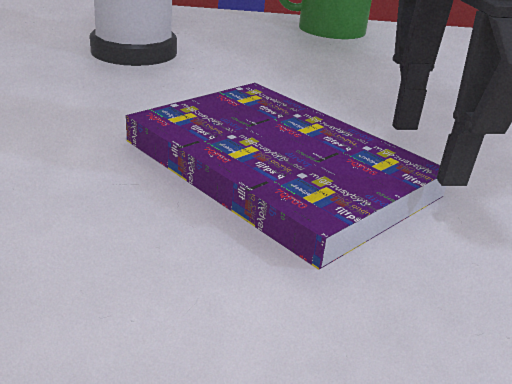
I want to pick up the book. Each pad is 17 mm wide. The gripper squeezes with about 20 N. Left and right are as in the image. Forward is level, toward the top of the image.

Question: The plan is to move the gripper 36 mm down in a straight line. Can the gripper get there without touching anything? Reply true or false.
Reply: false
